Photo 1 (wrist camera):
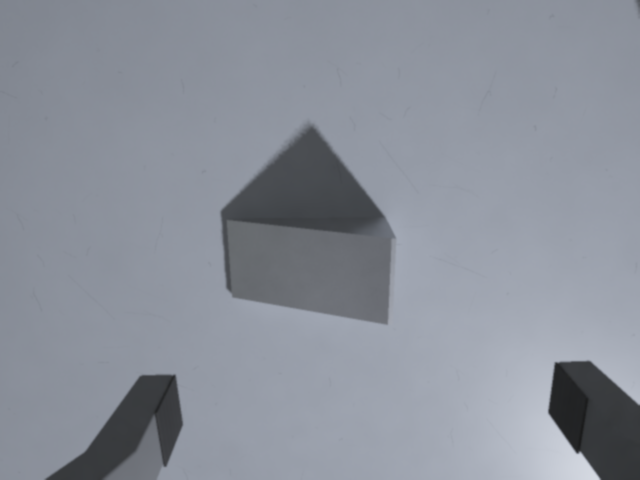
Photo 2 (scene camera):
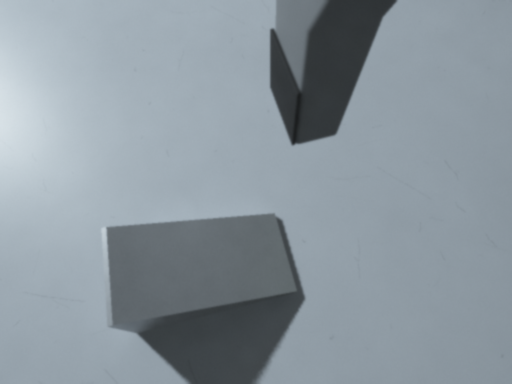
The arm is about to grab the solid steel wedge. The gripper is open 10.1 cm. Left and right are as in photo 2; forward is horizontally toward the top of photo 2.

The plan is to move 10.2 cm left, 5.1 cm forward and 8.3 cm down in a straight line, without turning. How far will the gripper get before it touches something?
All the way
